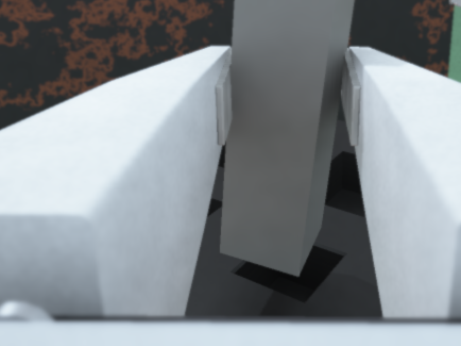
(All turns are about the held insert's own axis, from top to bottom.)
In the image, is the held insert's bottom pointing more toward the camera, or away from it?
Away
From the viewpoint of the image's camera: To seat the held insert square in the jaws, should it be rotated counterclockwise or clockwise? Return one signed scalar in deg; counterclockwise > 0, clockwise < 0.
18
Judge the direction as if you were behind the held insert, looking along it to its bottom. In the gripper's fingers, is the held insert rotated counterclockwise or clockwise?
Clockwise
